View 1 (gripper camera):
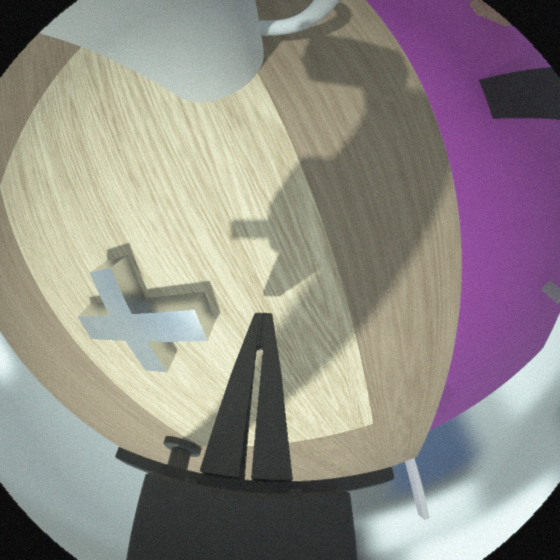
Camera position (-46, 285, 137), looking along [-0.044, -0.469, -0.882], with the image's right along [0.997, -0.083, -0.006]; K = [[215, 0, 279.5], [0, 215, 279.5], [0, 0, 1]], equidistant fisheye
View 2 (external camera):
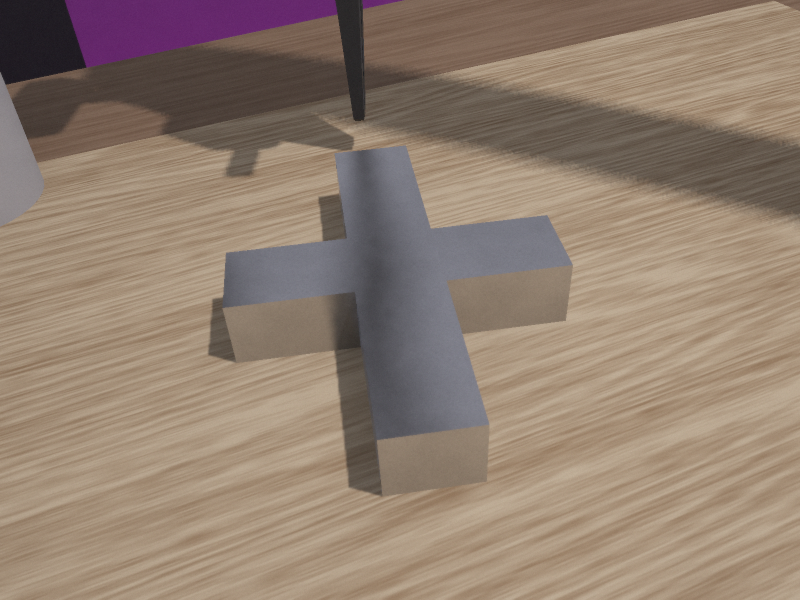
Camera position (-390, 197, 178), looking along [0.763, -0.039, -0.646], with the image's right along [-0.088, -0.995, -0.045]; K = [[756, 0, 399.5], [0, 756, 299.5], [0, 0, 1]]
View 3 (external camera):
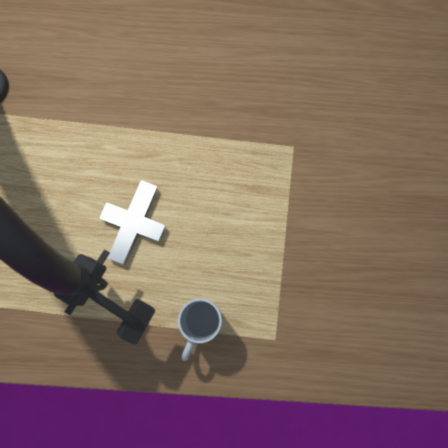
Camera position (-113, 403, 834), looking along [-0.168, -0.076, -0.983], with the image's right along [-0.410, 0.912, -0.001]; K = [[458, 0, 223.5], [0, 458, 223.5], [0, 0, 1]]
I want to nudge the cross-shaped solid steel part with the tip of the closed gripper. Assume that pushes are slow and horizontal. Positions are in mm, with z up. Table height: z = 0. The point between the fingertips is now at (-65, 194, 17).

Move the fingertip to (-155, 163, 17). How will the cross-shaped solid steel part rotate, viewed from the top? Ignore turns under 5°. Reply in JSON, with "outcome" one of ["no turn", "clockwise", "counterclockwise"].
{"outcome": "clockwise"}

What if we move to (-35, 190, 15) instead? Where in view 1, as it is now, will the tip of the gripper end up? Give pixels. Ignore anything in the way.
(307, 315)
